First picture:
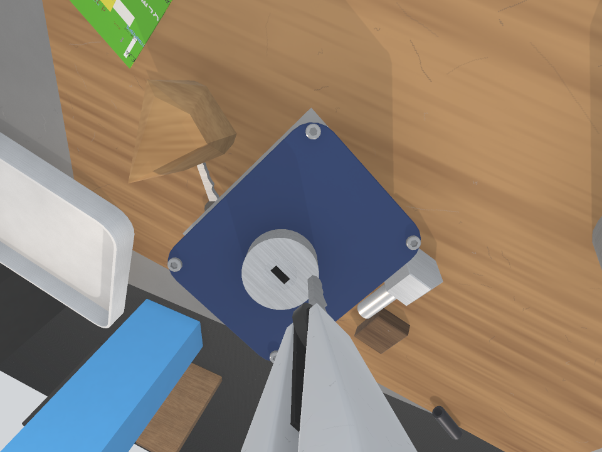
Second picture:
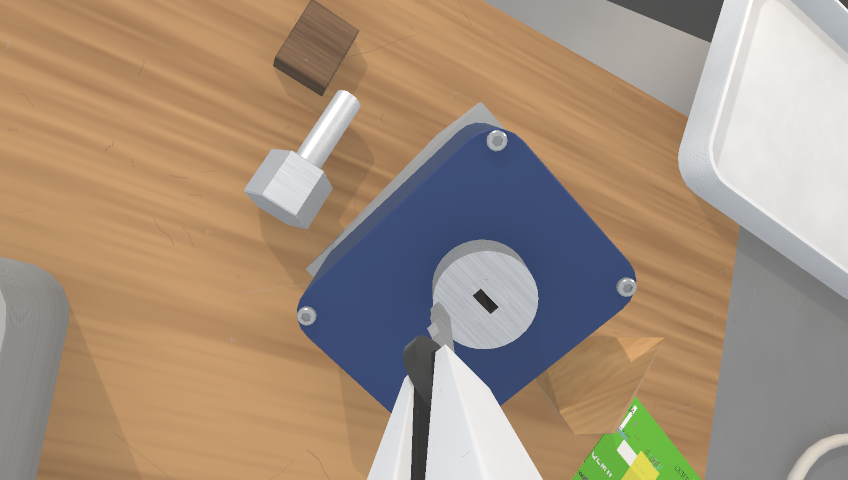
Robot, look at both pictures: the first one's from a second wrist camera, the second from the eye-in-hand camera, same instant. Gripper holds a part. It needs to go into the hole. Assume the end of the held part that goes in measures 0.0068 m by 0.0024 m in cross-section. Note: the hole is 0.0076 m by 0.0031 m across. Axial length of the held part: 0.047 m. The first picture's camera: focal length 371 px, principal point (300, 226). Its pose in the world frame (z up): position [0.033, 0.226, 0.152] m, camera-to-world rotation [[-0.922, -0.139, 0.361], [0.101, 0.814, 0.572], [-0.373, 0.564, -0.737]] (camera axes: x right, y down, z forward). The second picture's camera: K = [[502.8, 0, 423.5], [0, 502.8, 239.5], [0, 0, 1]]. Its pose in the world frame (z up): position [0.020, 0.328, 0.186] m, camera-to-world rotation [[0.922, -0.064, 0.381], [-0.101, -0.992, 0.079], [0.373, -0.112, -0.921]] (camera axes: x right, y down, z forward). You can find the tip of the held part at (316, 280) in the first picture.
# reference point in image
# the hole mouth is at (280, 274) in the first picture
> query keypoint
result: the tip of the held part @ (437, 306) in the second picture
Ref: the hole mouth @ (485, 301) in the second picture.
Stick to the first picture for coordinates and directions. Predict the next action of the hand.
Shift the part 13.3 mm left. Then guide it straight in.

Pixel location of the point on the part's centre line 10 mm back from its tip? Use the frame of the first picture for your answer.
(317, 292)

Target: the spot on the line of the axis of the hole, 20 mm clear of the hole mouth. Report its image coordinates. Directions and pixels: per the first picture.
(276, 298)

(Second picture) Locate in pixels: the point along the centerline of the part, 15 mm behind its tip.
(439, 331)

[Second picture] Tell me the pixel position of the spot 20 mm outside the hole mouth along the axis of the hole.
(495, 333)

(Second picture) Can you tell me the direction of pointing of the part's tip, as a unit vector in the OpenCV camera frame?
[0.00, -0.26, 0.96]

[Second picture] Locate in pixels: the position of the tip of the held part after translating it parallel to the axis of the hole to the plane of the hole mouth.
(437, 300)

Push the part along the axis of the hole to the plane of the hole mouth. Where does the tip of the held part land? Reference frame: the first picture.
(315, 275)

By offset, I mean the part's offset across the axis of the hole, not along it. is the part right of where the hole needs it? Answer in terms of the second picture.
no

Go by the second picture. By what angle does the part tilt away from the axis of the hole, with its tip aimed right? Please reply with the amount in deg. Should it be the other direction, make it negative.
0.0
